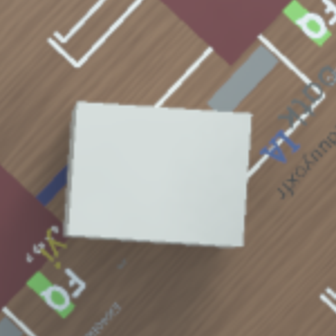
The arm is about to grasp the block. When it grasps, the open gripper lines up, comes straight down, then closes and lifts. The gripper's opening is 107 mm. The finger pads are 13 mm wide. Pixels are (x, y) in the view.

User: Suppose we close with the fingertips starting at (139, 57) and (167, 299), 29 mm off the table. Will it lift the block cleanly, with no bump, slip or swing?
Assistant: Yes.
